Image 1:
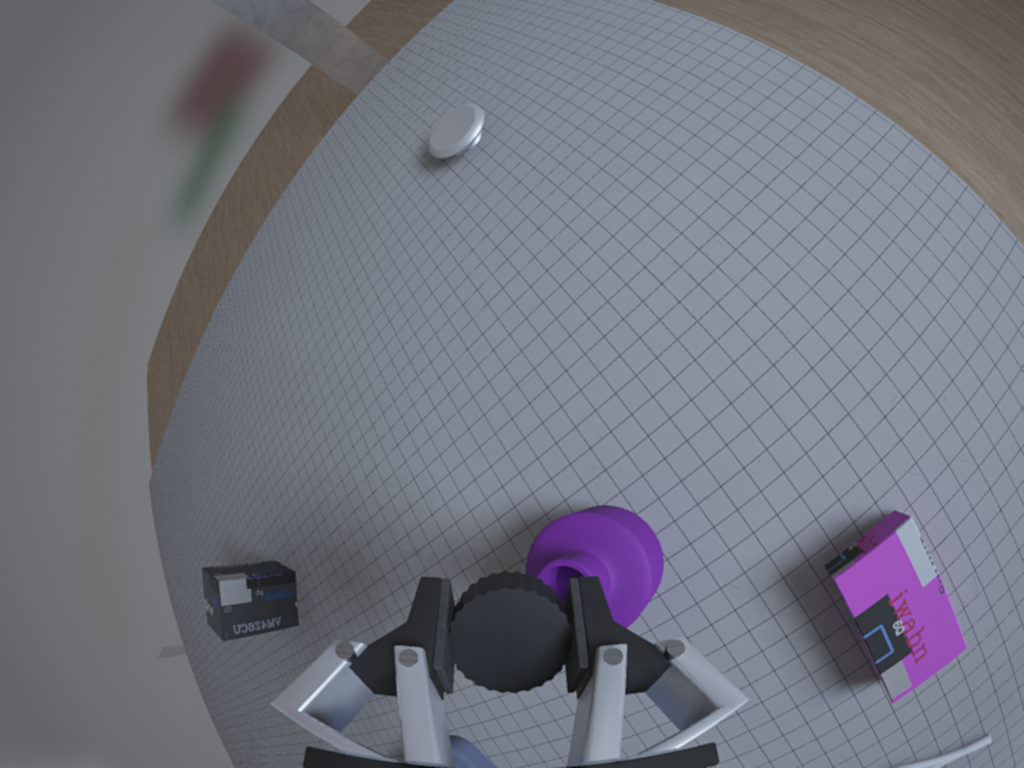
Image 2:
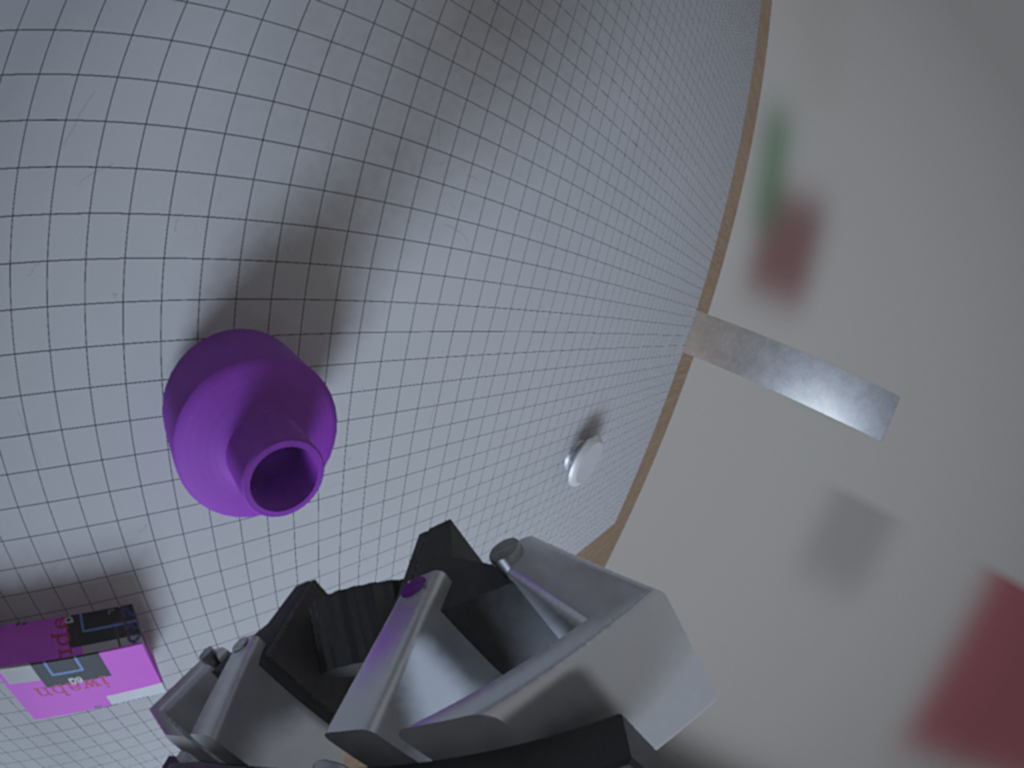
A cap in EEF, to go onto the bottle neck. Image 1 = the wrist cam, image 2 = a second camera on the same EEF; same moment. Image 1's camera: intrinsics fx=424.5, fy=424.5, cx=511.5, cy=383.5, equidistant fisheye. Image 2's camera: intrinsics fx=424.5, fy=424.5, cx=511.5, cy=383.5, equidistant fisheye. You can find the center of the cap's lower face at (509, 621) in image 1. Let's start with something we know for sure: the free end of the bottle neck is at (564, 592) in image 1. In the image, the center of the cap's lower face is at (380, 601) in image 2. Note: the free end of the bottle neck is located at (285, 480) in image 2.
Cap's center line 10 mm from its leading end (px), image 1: (510, 637)
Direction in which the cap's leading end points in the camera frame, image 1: [-0.02, 0.13, 0.99]
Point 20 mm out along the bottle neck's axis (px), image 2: (318, 526)
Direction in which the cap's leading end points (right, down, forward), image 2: [-0.32, -0.73, 0.61]
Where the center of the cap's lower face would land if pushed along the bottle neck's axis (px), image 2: (291, 491)
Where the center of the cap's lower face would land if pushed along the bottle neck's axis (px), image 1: (571, 582)

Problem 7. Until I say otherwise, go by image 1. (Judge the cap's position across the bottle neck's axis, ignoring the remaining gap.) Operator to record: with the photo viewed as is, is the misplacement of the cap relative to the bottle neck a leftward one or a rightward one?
Rightward

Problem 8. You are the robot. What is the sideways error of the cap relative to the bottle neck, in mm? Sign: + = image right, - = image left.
+2 mm

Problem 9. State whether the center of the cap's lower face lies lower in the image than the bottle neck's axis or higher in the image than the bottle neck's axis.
Higher

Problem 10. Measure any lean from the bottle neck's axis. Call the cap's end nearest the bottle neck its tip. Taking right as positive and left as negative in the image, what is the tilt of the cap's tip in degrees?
-31.6°

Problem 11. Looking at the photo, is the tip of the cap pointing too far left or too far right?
It's pointing too far left.

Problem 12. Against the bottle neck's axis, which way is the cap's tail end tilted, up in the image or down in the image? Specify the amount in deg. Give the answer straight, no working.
Down, 2.1 degrees

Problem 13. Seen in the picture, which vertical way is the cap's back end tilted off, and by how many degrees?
Down, 2.1°

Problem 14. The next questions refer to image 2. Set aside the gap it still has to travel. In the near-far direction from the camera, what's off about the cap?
It's too far from the camera.
